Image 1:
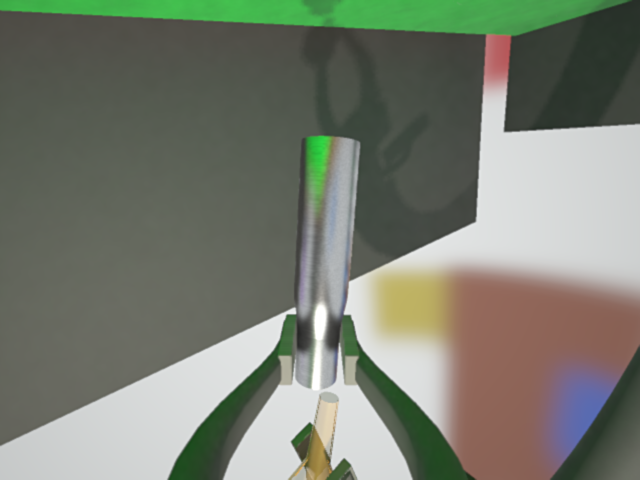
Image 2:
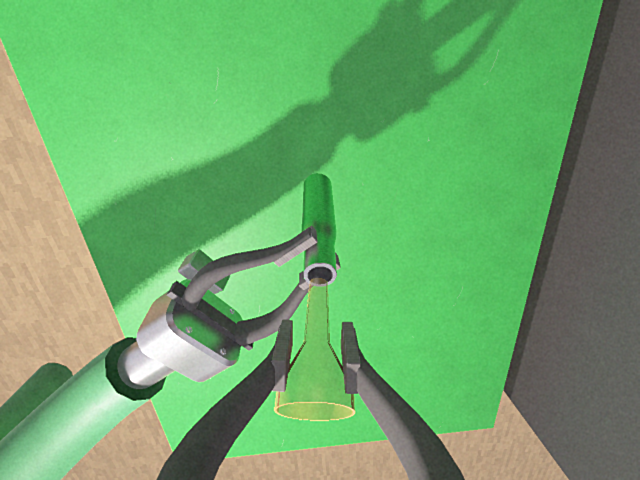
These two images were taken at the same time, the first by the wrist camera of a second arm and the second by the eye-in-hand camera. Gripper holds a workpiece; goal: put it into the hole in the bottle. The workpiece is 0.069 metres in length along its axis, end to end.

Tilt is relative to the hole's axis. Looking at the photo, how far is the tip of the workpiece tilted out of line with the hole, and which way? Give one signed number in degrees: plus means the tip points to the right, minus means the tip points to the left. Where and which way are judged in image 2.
3°
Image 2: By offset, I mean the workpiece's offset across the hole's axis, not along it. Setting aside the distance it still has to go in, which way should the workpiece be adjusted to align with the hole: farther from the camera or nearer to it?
Farther
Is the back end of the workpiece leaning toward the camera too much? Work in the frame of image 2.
No
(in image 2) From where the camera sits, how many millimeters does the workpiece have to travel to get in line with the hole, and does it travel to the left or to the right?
1.1 mm, to the right
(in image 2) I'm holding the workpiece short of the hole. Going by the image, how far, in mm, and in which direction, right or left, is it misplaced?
1.1 mm, left
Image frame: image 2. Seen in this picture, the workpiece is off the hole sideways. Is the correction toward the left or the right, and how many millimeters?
Toward the right, 1.1 mm
